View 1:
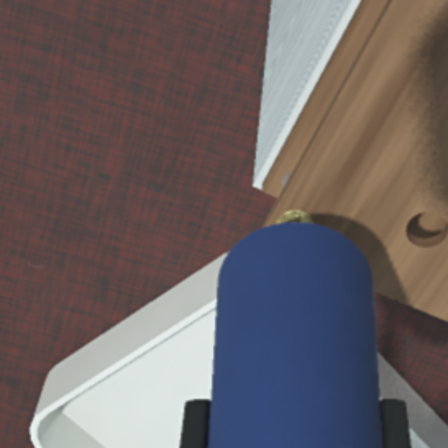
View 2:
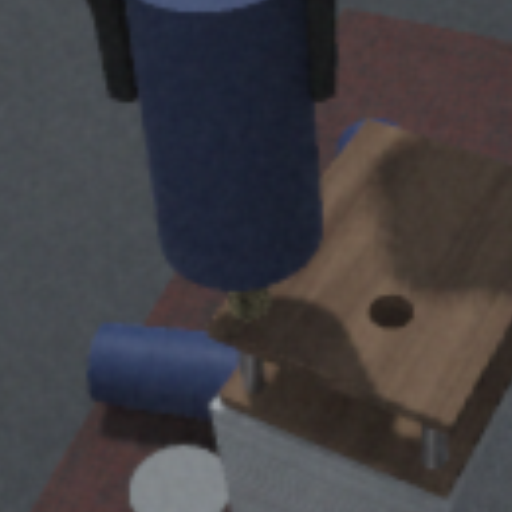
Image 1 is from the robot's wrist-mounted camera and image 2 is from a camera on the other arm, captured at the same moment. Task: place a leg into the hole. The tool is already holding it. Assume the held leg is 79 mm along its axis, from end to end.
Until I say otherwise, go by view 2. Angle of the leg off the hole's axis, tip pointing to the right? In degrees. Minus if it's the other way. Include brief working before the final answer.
Tip at [249, 306]
50 mm back along its center line: [228, 109]
If it were straight, that would be at [222, 106]
The difference has a component of 5.4 px to the right
At about 6.16 px/mm, that's 5.4 / 6.16 = 0.9 mm
Its tail end leans asin(0.9 / 50) = 1° that way, so its tip points to the left
So: -1
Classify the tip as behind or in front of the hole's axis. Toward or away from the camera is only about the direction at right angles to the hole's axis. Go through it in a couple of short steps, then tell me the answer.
View 2: tip at [249, 306], hole at [391, 311]
View 1: tip at [295, 225], hole at [427, 229]
Let g be the gap along the axis, d the offset away from view 2's camera, and s the offset to the right in view 2
s ≈ -27.0 mm
In view 2 it looks 1.0 mm out along the axis: 0.65 g + 0.76 d + 0.07 s = 1.0
In view 1 it looks -5.2 mm out along the axis: 0.55 g - 0.83 d + 0.09 s = -5.2
Solving: g = 0.3 mm, d = 3.5 mm
So: Behind
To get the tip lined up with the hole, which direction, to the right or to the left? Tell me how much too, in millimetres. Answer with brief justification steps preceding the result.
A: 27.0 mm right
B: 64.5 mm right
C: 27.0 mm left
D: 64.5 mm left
Tip at [249, 306], hole at [391, 311]
Gap along the axis ≈ 0.2 mm
Pushed straight in, it lands at [249, 307]
Its miss has a component of 140.8 px to the left
Scale that way ≈ 5.22 px/mm
Offset = 140.8 / 5.22 = 27.0 mm
So: A
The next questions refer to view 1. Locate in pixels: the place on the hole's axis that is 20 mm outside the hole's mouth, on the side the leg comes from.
[435, 286]
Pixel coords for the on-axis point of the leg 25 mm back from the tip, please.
[295, 298]
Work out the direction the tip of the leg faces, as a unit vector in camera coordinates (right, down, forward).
[0.00, -0.61, 0.79]
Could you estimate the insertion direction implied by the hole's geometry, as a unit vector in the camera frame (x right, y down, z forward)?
[0.02, -0.60, 0.80]
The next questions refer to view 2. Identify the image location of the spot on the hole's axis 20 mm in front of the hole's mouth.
[391, 238]
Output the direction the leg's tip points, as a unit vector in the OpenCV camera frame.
[0.03, 0.56, 0.83]
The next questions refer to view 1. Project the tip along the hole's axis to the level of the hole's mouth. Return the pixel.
[295, 224]
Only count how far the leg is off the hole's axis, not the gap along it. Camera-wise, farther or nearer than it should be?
Nearer
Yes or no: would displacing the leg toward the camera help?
No
